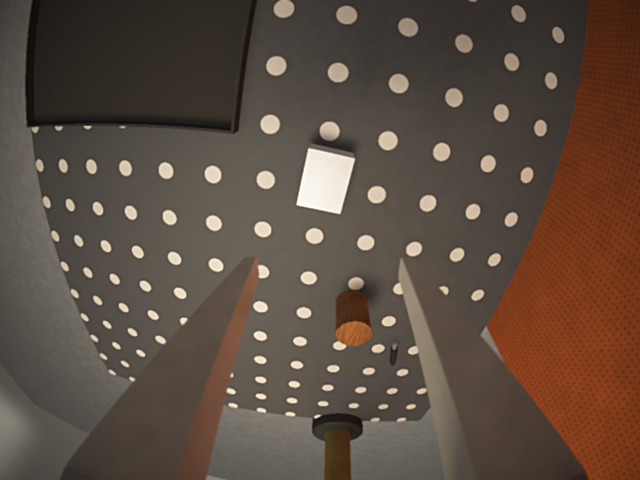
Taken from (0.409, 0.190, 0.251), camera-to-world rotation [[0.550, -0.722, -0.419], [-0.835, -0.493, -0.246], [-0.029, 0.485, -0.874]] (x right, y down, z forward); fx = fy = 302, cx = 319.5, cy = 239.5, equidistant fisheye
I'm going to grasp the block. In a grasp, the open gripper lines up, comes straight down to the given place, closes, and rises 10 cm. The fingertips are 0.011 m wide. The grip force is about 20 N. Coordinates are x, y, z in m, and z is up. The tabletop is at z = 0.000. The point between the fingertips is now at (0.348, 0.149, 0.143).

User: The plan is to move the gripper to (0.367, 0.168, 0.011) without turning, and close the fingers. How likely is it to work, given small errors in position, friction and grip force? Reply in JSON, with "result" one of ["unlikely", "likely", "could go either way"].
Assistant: {"result": "unlikely"}

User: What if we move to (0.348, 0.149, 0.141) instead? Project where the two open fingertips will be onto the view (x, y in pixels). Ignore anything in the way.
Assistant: (259, 262) and (398, 263)

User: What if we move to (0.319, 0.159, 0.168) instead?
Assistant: (199, 332) and (344, 339)

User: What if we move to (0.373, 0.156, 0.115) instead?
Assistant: (281, 191) and (409, 192)

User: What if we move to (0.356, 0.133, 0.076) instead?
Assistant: (308, 209) and (405, 210)

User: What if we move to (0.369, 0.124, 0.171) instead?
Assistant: (332, 304) and (492, 299)

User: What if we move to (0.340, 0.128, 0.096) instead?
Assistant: (298, 249) and (401, 249)

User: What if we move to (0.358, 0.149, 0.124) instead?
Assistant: (275, 229) and (404, 230)

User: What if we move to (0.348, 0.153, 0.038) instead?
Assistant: (283, 184) and (367, 184)
